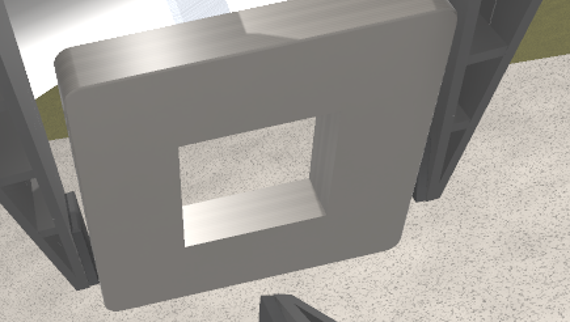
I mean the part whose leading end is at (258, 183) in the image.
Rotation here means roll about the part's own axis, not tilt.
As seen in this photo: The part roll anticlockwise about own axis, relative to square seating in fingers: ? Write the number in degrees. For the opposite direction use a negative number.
-4
